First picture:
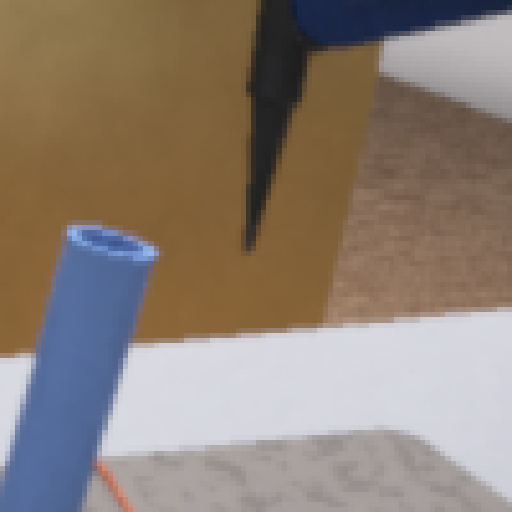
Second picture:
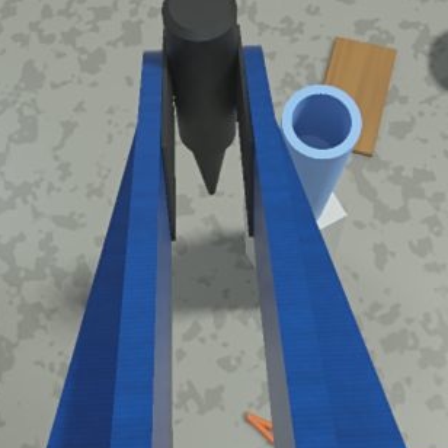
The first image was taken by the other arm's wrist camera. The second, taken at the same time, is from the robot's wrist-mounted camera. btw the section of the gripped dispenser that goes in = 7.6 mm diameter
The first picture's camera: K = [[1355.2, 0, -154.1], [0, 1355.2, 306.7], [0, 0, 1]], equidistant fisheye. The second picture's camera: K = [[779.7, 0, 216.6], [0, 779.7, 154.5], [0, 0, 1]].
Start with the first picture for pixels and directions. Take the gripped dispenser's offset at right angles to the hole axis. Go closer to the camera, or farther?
Farther.
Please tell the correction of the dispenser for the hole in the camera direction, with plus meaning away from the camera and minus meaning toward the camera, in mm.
+18.4 mm
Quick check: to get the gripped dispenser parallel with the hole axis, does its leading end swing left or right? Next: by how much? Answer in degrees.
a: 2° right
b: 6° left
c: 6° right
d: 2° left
b
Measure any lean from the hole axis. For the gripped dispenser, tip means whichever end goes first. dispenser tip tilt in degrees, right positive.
6
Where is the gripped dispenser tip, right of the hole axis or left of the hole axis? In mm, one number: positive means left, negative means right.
-24.6
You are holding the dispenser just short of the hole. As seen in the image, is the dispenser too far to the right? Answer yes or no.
Yes
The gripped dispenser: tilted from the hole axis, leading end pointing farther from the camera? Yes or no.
Yes
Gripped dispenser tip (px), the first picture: [247, 253]
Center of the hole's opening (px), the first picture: [111, 241]
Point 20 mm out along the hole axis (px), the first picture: [137, 141]
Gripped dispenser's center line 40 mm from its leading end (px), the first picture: [284, 27]
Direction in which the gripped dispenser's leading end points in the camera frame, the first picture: [-0.09, 0.94, 0.33]
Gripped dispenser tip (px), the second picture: [211, 191]
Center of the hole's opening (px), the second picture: [321, 121]
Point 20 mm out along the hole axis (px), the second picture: [333, 84]
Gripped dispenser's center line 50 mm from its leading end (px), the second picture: [202, 60]
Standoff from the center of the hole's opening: 9.0 mm
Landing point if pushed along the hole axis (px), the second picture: [212, 203]
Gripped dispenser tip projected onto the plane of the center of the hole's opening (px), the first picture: [233, 301]
